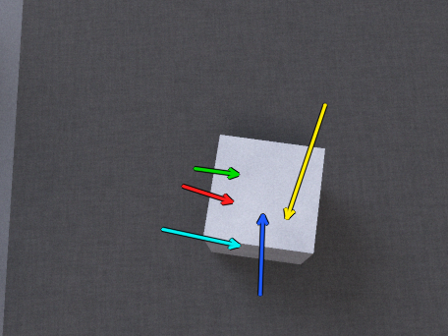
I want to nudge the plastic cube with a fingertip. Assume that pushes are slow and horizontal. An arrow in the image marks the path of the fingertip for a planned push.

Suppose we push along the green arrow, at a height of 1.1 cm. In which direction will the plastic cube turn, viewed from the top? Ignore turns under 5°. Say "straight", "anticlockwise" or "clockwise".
clockwise
